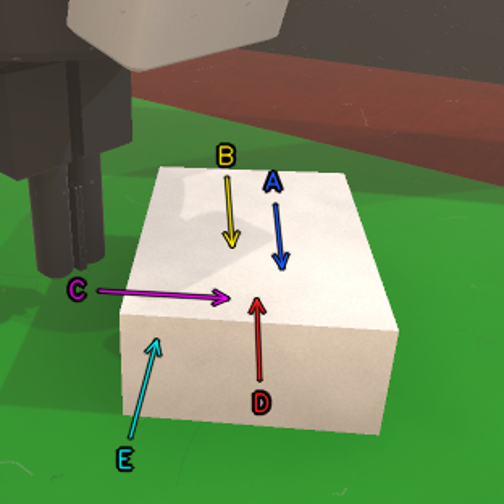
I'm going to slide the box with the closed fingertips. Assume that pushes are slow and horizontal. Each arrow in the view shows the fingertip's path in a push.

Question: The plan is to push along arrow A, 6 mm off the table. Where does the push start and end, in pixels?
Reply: From (275, 204) to (282, 267)

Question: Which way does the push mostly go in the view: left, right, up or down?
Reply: down

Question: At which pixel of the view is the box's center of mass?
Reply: (249, 276)

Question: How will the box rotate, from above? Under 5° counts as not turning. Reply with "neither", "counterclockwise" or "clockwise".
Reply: clockwise
